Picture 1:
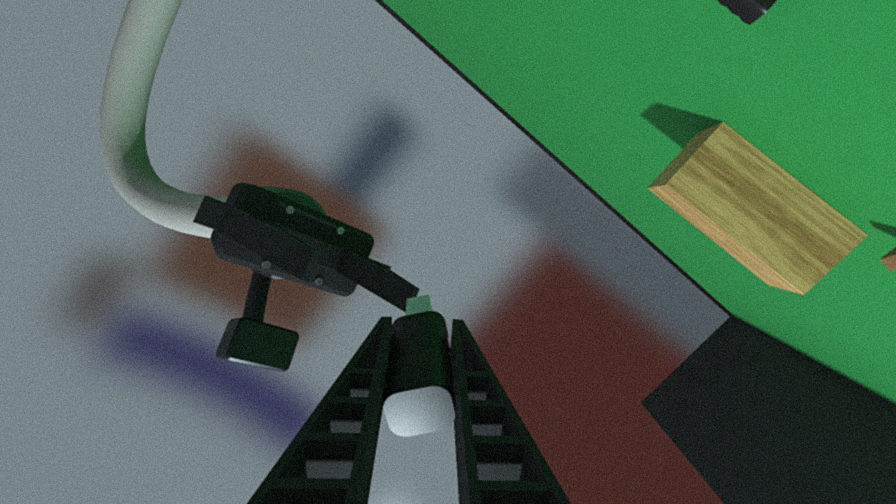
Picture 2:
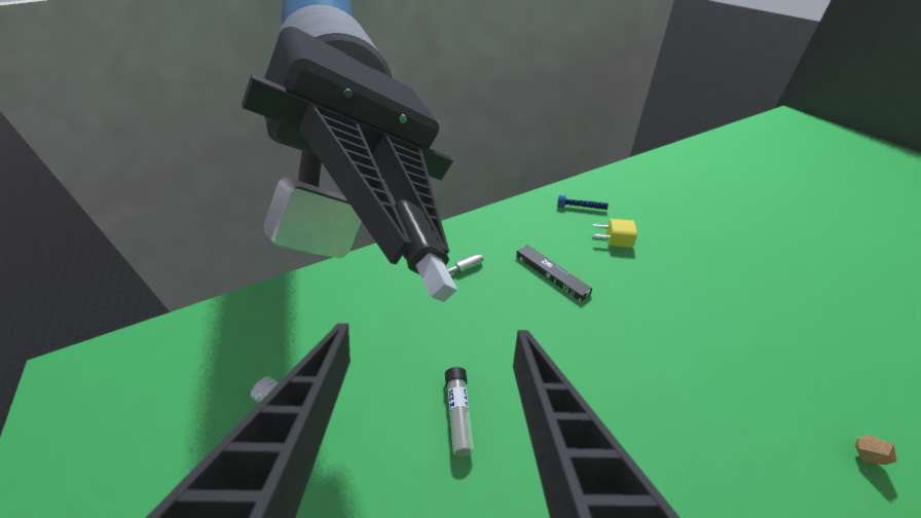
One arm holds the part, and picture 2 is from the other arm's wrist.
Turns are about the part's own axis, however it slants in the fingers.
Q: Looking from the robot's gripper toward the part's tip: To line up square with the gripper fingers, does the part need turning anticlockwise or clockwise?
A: clockwise

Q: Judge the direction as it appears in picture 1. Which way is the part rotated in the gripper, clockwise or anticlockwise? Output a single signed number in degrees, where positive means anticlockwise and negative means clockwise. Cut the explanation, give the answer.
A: 14
